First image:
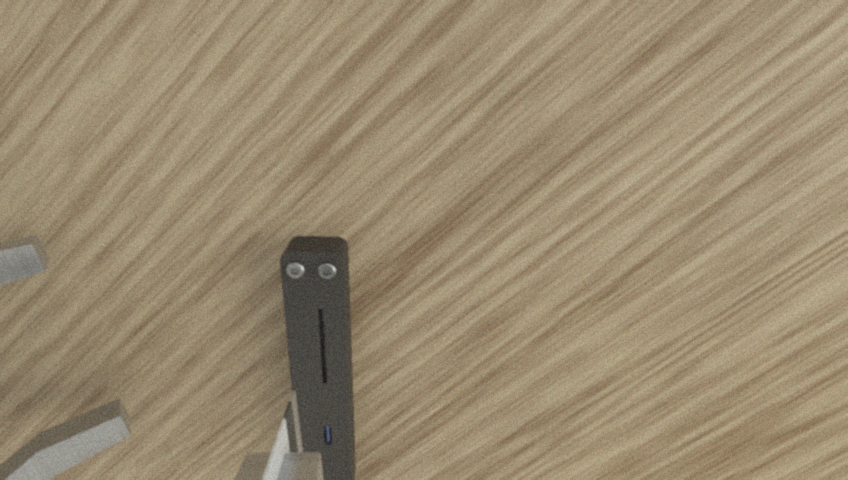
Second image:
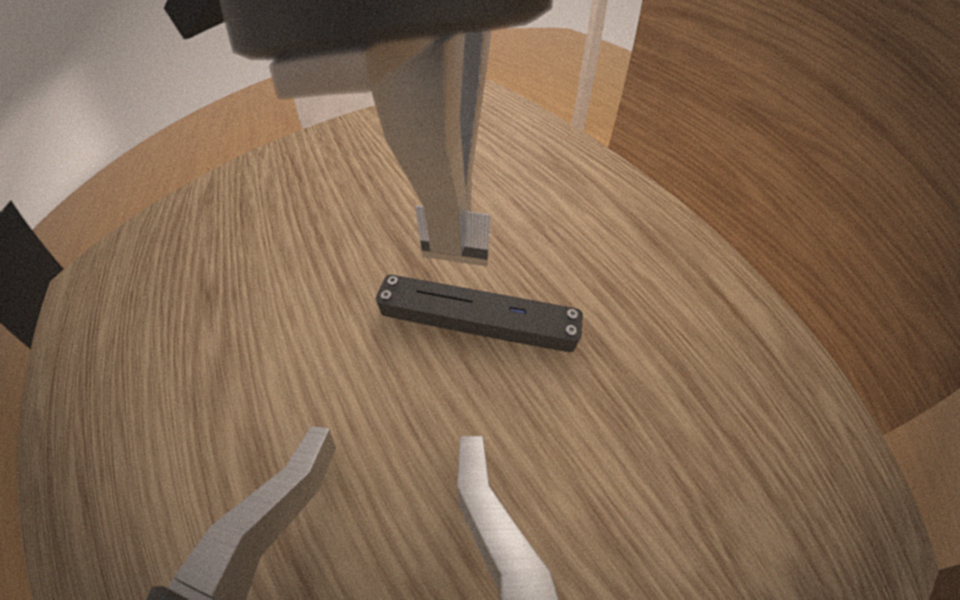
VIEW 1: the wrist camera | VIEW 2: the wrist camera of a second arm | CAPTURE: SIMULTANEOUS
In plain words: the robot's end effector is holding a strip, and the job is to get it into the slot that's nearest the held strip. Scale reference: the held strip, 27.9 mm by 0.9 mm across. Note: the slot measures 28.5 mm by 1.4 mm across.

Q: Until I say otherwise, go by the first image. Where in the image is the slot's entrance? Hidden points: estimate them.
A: [322, 348]

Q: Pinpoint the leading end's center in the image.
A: [298, 432]

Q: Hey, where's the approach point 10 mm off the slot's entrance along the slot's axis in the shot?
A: [316, 367]

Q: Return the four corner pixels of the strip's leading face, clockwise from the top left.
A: [292, 392], [295, 392], [304, 469], [301, 469]

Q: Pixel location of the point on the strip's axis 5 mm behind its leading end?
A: [294, 446]

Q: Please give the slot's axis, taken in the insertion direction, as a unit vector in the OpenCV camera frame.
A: [0.00, -0.40, 0.92]

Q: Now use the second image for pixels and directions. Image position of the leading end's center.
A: [454, 261]

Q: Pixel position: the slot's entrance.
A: [444, 296]

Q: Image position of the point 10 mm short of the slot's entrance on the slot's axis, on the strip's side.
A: [442, 283]

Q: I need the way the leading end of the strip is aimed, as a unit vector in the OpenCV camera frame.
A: [-0.02, 0.58, 0.81]

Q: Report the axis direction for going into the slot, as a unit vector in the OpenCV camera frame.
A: [-0.02, 0.58, 0.81]

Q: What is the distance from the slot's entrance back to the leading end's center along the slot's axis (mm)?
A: 29.0

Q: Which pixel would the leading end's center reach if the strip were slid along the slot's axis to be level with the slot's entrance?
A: [456, 301]

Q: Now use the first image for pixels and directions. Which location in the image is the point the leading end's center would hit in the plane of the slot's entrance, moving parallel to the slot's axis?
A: [318, 365]

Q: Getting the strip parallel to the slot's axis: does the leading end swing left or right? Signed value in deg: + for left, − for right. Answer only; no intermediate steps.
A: 0.0

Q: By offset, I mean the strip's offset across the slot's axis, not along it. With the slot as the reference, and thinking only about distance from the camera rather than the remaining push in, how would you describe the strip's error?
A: Further from the camera than the target

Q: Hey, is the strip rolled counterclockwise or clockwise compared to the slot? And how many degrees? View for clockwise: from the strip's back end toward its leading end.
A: 1.6 degrees counterclockwise

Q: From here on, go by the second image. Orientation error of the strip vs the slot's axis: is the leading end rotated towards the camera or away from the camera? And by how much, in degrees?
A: 0.0 degrees
